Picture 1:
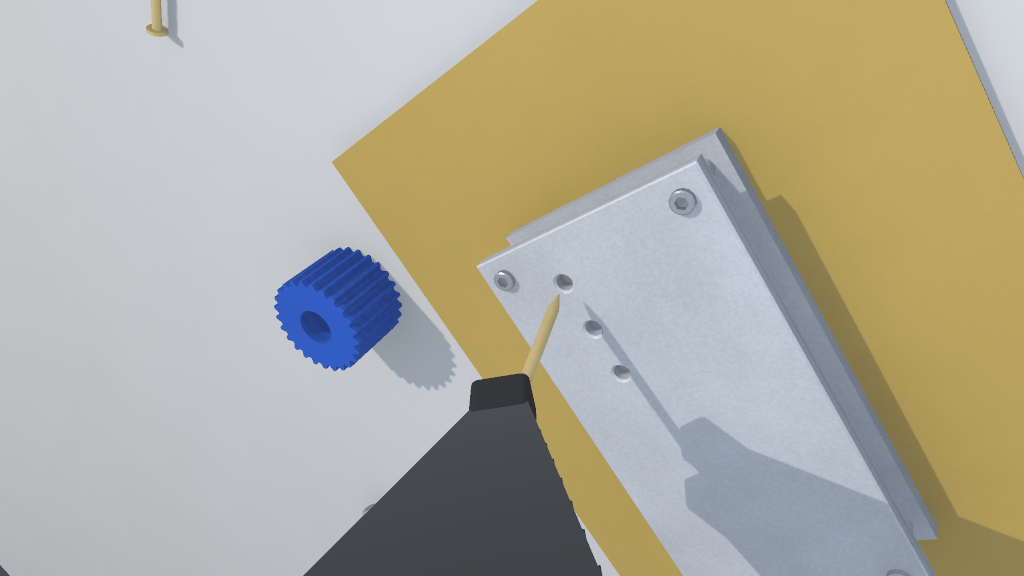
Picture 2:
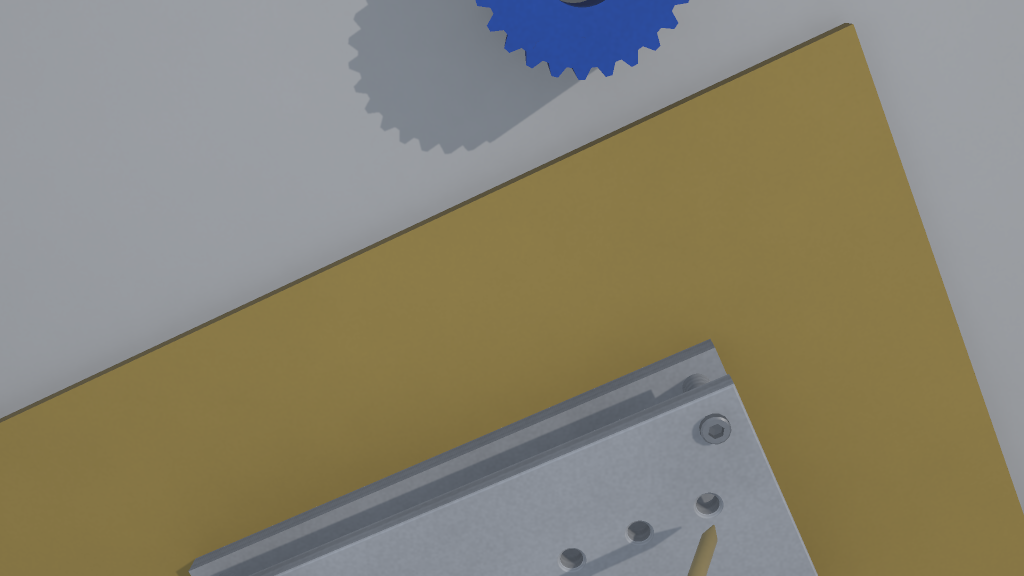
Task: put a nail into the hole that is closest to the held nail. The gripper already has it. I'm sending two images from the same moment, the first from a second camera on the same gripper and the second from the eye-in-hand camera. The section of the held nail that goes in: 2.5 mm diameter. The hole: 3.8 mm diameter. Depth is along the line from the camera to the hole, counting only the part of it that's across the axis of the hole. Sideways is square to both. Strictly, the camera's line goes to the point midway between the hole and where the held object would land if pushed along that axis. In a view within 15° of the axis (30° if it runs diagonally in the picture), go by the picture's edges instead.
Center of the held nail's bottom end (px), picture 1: (558,294)
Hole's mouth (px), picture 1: (563,283)
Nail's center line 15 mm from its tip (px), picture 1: (535,354)
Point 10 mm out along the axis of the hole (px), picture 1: (544,308)
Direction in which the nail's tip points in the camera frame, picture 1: [0.34, -0.77, 0.53]
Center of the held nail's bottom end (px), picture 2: (713,525)
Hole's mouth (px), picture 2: (708,505)
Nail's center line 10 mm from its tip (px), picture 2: (701,561)
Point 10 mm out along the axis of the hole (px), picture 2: (721,541)
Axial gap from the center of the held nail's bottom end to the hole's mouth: 4 mm
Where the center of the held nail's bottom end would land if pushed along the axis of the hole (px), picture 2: (708,510)
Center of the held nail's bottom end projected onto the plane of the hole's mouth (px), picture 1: (567,284)

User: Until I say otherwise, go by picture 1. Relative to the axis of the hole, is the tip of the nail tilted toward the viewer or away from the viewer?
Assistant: Toward

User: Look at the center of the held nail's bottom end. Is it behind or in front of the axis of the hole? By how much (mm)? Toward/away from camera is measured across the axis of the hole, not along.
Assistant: In front, 1 mm

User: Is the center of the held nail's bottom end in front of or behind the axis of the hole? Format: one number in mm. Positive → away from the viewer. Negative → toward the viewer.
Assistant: -1

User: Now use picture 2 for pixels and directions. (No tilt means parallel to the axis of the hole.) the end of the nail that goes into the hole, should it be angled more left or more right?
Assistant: left

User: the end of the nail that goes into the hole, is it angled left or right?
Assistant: right

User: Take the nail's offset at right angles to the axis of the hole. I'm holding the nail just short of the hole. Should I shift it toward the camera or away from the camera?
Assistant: I should shift it toward the camera.

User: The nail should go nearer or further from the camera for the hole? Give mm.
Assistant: Nearer, 1 mm.
